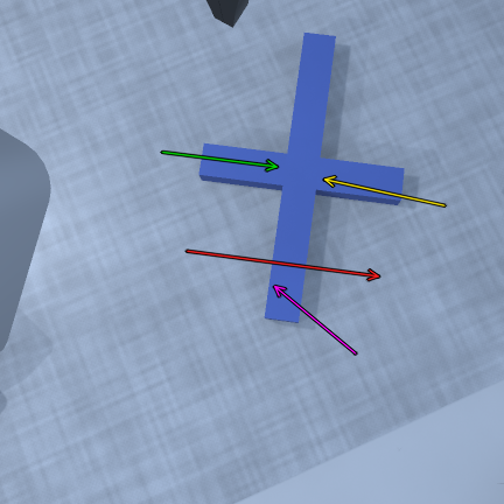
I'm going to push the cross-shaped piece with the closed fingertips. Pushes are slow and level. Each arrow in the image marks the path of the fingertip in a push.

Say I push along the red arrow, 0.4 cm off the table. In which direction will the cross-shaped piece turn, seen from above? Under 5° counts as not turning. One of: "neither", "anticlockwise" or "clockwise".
anticlockwise

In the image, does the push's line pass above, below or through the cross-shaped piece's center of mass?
Below it

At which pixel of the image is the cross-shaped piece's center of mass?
[301, 174]
